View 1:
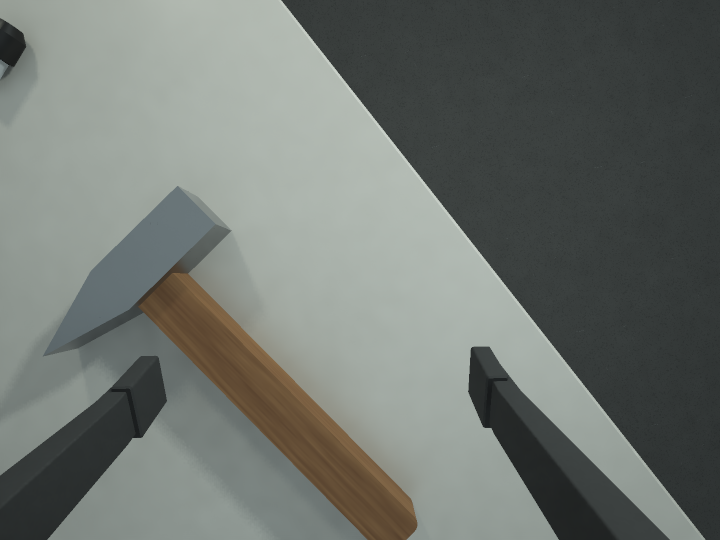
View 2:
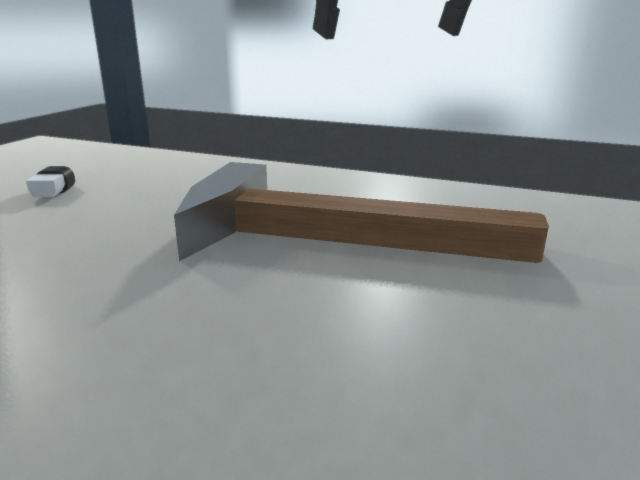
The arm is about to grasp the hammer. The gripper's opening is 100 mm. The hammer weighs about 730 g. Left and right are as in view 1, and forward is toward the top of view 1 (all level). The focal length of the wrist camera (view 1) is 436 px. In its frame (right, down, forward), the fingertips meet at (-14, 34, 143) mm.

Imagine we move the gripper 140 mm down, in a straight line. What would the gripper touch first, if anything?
The hammer
